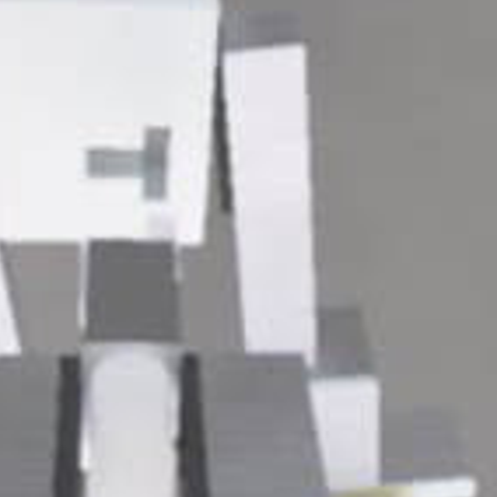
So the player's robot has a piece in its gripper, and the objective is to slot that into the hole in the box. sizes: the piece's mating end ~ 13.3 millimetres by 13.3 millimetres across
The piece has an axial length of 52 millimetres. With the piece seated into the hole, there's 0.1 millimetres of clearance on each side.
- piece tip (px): x=128, y=251
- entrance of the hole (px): x=127, y=165
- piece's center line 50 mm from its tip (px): x=130, y=470
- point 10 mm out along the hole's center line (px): x=127, y=195
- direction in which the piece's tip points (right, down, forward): [-0.01, -0.60, 0.80]
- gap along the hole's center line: 27 mm
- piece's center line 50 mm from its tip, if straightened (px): x=130, y=470
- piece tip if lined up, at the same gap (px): x=128, y=250
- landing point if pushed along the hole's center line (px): x=127, y=165
